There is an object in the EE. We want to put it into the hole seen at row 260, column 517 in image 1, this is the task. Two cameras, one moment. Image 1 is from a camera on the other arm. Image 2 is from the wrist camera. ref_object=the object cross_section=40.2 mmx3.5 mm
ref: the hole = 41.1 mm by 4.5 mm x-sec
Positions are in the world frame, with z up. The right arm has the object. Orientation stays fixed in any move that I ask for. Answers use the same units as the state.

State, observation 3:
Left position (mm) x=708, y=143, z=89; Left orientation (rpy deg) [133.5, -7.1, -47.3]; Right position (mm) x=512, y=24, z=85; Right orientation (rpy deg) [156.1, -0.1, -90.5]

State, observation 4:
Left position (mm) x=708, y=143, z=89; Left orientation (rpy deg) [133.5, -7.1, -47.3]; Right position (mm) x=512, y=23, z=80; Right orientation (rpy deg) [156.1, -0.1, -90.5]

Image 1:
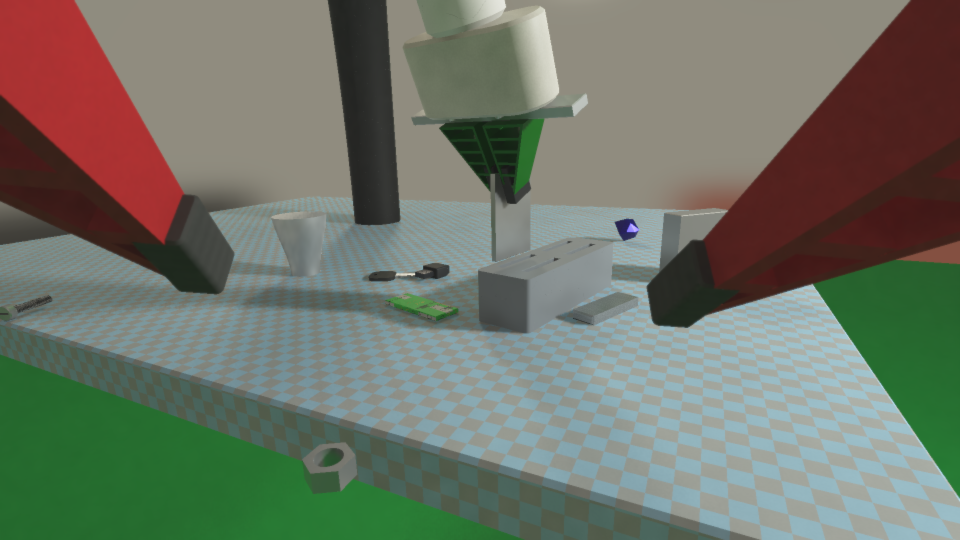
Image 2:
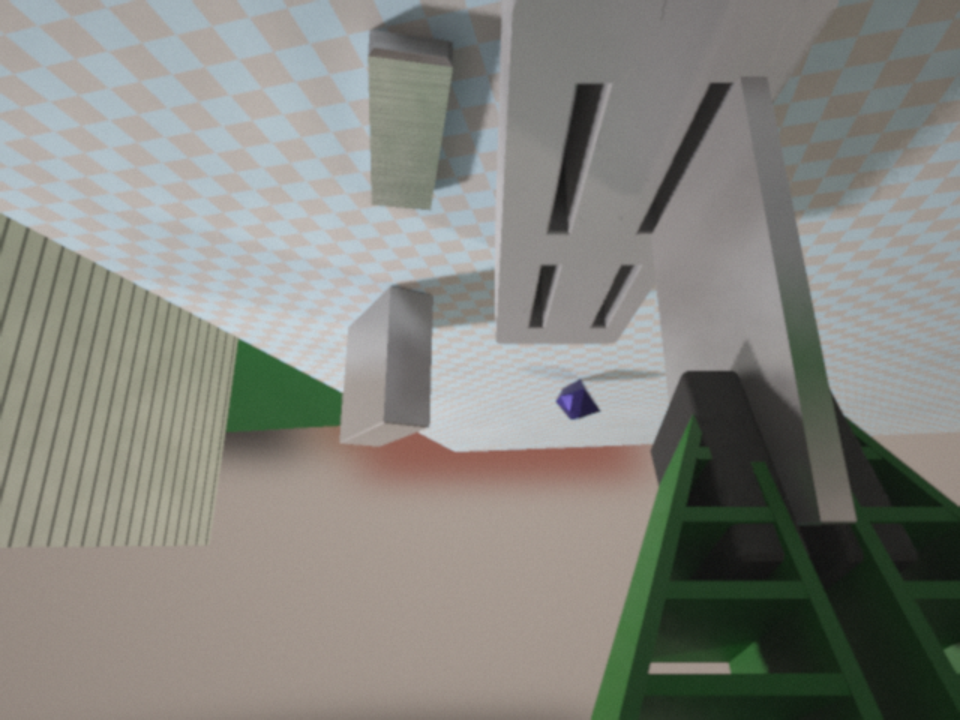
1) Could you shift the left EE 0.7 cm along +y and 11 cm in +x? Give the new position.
x=818, y=150, z=89
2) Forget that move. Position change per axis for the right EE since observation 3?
x=0, y=-1, z=-5
